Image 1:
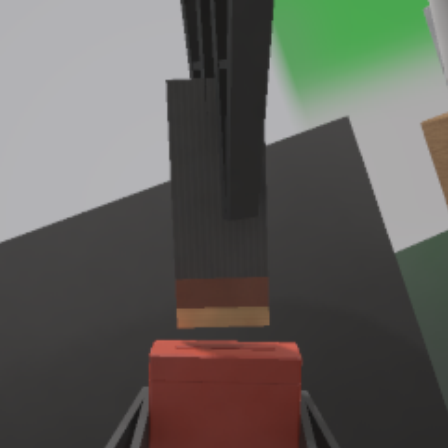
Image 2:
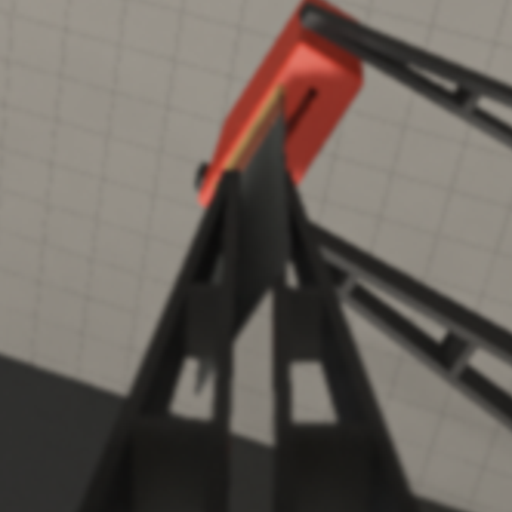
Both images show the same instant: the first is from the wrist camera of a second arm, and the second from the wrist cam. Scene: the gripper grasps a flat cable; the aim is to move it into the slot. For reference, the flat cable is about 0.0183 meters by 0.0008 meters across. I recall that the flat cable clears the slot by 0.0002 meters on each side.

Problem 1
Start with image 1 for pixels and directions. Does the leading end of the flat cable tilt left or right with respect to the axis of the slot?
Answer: right
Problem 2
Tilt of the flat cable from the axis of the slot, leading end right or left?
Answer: right
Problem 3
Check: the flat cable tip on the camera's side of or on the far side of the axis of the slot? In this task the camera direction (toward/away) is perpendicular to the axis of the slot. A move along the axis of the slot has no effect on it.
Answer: far side
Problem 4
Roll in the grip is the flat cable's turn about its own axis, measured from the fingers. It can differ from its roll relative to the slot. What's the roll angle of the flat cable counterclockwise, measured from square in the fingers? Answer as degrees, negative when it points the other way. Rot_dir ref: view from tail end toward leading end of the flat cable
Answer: -30
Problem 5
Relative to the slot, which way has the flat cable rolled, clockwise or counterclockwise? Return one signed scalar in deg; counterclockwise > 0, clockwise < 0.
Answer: 0
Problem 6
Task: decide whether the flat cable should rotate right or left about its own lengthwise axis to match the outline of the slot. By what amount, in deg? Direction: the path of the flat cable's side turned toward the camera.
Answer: 0°
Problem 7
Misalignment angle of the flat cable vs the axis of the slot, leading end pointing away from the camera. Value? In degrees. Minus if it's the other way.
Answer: +6
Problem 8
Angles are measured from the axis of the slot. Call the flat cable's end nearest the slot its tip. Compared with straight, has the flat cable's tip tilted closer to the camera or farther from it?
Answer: Farther from the camera.
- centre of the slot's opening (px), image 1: (225, 348)
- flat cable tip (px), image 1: (223, 326)
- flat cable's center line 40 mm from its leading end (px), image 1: (216, 124)
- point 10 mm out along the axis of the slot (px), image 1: (226, 297)
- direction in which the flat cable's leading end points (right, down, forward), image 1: [0.04, 0.98, 0.20]
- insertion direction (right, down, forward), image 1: [-0.01, 1.00, 0.09]
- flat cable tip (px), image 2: (248, 135)
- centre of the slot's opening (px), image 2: (280, 143)
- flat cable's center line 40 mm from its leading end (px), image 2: (243, 284)
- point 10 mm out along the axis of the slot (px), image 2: (276, 166)
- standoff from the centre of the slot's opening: 3 mm
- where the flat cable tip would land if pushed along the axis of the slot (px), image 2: (250, 128)
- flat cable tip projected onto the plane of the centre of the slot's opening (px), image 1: (223, 341)
